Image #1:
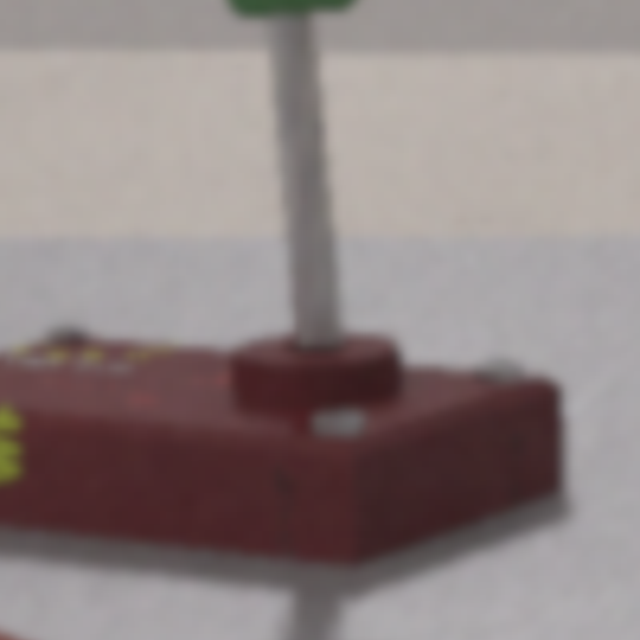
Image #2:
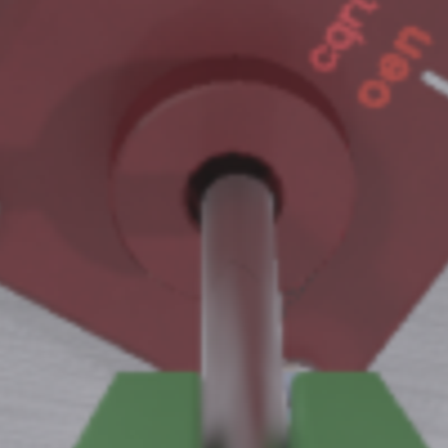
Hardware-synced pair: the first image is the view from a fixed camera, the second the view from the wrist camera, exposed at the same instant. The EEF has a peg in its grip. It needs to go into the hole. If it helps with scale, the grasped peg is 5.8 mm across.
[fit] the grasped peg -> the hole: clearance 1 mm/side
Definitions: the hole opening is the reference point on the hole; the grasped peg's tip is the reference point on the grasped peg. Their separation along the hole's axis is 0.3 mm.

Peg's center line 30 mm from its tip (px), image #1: (297, 92)

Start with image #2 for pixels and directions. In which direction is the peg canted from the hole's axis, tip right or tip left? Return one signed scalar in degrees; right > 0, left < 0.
1
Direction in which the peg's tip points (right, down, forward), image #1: [0.09, 0.97, 0.22]
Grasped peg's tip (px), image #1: (320, 342)

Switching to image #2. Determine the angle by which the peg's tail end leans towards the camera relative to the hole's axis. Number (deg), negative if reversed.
3

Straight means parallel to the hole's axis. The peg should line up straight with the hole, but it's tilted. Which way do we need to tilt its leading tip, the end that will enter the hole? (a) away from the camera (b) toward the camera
b
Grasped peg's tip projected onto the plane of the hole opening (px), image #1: (320, 345)
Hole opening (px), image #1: (315, 346)

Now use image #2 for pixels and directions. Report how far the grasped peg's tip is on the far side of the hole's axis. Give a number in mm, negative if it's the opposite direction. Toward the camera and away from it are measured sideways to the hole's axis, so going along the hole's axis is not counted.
0.6

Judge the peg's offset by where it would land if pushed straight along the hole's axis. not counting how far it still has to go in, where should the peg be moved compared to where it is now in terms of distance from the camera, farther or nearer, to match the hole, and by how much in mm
nearer, 0.6 mm
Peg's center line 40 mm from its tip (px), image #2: (246, 445)
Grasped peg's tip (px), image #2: (237, 206)
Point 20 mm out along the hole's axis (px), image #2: (244, 315)
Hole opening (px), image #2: (232, 197)
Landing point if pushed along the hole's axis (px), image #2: (237, 204)

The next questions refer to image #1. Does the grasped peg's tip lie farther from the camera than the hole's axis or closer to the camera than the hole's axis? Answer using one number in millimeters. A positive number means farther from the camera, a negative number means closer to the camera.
0.3
